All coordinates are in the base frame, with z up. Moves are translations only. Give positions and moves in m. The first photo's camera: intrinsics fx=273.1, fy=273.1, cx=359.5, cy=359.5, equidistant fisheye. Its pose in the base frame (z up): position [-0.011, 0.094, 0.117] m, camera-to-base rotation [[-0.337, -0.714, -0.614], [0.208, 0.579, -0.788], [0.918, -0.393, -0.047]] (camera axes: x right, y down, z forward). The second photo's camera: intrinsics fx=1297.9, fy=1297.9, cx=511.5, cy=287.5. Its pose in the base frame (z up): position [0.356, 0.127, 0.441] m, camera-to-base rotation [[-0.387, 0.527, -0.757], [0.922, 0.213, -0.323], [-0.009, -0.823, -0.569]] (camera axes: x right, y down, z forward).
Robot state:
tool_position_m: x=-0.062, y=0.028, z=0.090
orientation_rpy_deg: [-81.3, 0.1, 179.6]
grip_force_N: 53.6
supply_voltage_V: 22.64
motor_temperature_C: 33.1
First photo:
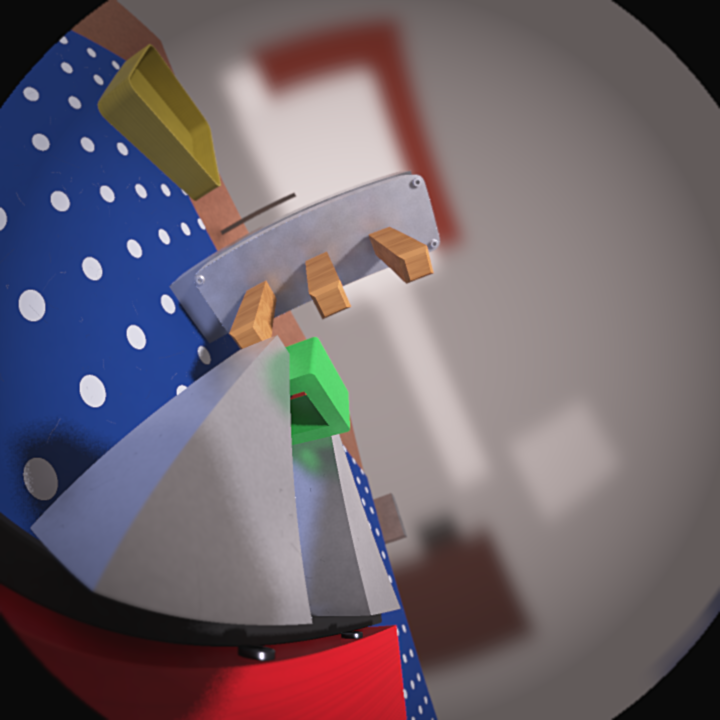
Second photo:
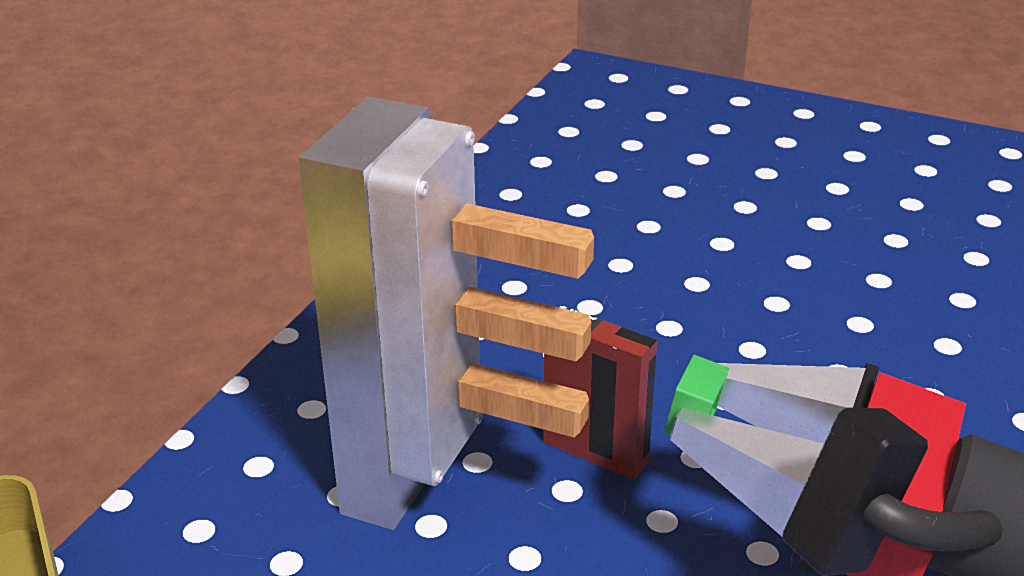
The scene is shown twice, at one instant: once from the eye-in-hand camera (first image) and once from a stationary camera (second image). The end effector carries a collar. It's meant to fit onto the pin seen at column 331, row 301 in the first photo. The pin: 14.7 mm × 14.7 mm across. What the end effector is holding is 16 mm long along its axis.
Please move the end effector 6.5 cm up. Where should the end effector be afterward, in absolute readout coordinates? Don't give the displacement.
x=-0.062, y=0.028, z=0.155
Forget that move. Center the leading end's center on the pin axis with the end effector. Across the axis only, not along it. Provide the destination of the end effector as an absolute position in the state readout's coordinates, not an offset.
x=-0.061, y=0.028, z=0.108
